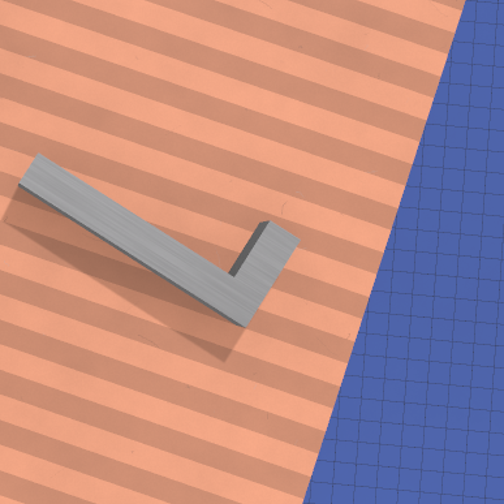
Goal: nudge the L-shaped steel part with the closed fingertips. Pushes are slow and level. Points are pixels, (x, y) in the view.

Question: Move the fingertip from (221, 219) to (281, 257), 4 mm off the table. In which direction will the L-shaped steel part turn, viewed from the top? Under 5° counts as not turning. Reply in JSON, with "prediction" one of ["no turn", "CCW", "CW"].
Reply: {"prediction": "CW"}
